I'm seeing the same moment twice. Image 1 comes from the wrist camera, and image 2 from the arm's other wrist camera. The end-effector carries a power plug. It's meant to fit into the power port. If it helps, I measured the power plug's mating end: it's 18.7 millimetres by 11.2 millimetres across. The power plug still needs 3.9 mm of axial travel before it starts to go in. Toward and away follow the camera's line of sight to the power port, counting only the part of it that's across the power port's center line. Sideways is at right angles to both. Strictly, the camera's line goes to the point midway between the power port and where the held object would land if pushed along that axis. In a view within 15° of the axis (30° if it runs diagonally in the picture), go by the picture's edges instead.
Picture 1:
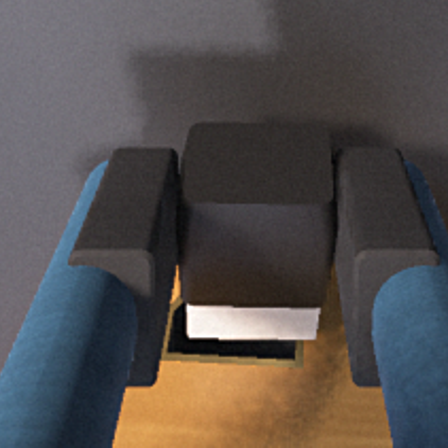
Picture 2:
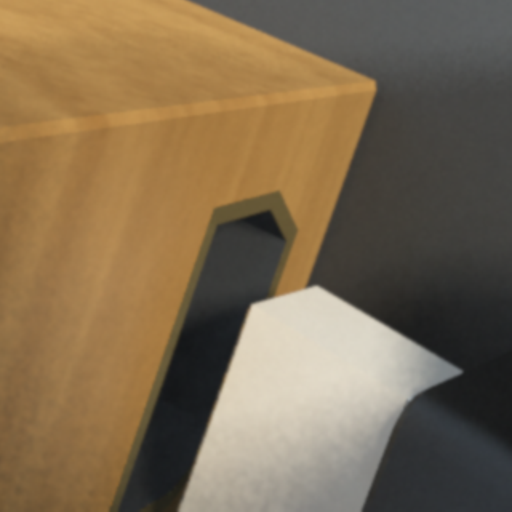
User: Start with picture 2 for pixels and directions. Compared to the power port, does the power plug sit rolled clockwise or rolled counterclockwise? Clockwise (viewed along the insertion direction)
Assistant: counterclockwise
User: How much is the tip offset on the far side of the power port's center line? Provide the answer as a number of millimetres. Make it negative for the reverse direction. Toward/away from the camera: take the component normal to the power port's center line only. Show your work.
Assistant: Picture 2: tip at (254, 424), power port at (210, 356)
Picture 1: tip at (252, 303), power port at (233, 322)
Let g be the gap along the axis, d the offset away from picture 2's camera, and s the offset downward in picture 2
s ≈ 2.4 mm
In picture 2 it looks 4.2 mm out along the axis: 0.94 g + 0.34 d = 4.2
In picture 1 it looks 2.5 mm out along the axis: 0.59 g + 0.71 d - 0.39 s = 2.5
Solving: g = 3.9 mm, d = 1.6 mm
Answer: 1.6
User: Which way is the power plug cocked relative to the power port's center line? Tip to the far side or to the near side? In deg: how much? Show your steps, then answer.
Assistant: If it were straight, the power plug would be seen about 73° from end-on
It's seen about 66° from end-on
Its back end leans 73 - 66 = 7° to the near side, so its tip points to the far side
Answer: far side, 7 degrees
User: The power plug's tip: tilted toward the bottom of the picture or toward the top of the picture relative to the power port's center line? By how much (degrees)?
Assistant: up, 5 degrees
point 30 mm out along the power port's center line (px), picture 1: (232, 181)
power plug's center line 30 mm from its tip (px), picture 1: (257, 184)
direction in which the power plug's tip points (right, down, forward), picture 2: [-0.81, -0.39, 0.43]
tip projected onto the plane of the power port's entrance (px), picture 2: (199, 396)
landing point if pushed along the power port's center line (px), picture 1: (252, 320)
